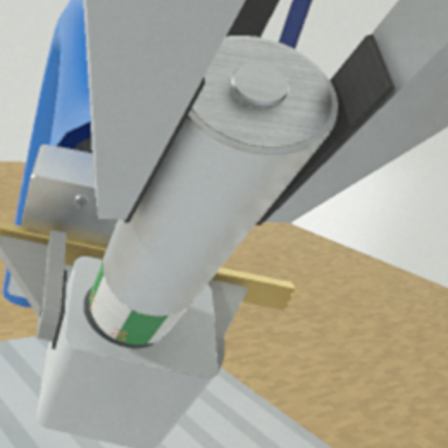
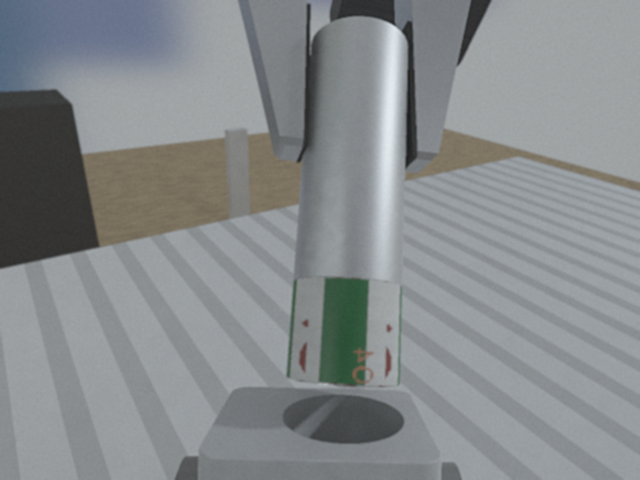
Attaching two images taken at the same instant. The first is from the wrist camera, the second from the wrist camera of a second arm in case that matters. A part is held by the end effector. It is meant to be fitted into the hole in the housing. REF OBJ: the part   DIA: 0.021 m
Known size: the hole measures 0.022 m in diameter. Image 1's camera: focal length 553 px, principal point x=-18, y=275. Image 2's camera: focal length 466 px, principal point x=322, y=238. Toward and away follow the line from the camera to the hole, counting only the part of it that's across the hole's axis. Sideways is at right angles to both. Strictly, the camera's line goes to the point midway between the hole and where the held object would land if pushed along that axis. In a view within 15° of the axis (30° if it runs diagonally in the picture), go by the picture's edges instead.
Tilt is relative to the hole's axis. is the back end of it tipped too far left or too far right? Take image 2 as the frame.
right

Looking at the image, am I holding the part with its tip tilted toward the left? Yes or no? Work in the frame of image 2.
Yes

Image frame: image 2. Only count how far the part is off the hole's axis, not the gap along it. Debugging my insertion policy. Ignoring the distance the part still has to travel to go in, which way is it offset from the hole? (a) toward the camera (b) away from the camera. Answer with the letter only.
b

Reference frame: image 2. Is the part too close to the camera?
No.

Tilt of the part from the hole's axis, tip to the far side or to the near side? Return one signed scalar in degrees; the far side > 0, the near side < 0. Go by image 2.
-14

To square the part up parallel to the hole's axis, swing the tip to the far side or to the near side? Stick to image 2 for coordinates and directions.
far side
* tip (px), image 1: x=132, y=304
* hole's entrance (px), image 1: x=125, y=311
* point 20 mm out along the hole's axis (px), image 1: x=150, y=259
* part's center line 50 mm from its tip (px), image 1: x=203, y=181
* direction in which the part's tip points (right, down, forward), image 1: [0.01, 0.45, 0.89]
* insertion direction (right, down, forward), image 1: [-0.08, 0.64, 0.76]
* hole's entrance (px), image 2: x=343, y=416
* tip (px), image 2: x=342, y=381
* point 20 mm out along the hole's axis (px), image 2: x=345, y=306
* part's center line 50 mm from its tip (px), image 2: x=354, y=132
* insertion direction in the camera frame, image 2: [-0.02, 1.00, 0.02]
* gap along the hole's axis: 5.6 mm
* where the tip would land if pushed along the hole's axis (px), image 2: x=341, y=412
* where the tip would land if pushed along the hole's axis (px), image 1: x=126, y=317

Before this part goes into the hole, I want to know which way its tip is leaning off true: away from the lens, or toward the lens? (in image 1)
Away from the lens

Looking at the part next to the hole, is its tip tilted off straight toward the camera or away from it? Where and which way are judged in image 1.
Its tip is tilted off away from the camera.
